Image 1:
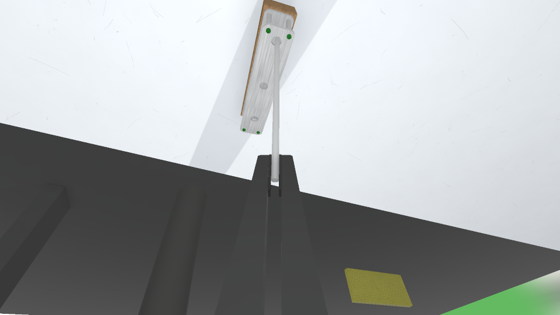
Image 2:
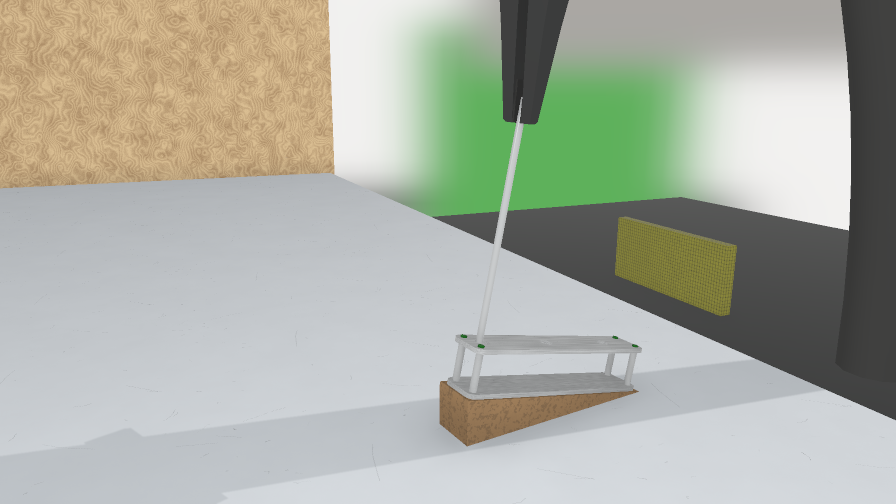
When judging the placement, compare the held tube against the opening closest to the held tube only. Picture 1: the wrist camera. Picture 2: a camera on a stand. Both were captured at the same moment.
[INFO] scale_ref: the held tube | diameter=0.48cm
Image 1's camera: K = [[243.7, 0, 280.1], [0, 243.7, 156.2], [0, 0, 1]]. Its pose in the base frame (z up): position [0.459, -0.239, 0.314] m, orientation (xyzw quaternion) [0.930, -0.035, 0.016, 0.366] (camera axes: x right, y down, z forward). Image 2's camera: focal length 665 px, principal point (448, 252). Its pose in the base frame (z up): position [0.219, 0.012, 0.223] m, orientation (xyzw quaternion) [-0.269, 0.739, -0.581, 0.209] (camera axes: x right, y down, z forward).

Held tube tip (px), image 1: (277, 39)
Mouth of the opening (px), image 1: (276, 41)
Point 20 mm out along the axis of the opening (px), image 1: (276, 52)
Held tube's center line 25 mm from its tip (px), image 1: (277, 53)
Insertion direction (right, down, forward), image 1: [0.00, -0.81, 0.59]
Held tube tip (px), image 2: (479, 341)
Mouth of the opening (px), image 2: (482, 342)
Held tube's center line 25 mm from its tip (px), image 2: (486, 304)
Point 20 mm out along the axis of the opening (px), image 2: (487, 312)
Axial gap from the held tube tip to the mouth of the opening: 0.000 m
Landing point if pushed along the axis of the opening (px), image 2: (479, 342)
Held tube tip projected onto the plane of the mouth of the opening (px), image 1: (277, 38)
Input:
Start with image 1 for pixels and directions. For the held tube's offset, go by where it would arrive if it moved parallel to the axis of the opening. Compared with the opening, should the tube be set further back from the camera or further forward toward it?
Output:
Further back
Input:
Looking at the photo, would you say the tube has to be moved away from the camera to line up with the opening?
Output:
Yes
